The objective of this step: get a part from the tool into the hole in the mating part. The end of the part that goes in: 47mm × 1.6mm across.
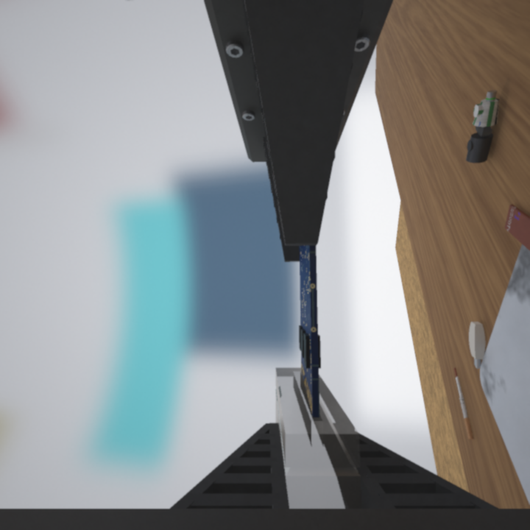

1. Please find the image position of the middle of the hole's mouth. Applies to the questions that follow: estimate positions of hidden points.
[304, 390]
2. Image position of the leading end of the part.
[308, 389]
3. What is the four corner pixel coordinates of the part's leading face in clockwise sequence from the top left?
[301, 372], [305, 372], [319, 417], [312, 417]
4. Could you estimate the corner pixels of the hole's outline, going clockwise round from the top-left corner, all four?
[293, 371], [300, 371], [322, 421], [311, 421]
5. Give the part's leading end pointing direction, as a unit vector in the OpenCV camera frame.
[0.00, 0.99, -0.12]
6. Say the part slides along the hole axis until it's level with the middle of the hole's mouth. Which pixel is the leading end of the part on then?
[308, 396]
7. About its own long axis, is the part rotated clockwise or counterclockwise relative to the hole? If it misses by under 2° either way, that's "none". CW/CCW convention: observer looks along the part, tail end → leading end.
Clockwise
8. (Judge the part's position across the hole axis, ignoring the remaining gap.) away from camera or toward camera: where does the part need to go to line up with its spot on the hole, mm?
away from camera, 6 mm
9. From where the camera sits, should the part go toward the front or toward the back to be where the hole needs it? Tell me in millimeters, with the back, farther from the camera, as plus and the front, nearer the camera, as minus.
+6 mm
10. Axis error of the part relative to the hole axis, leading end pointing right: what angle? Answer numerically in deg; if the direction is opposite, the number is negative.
+0.2
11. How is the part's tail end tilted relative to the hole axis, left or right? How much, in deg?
0.2° left
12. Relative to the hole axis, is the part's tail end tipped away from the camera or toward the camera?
Away
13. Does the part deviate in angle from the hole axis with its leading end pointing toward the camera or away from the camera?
Toward
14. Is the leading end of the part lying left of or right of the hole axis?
Right
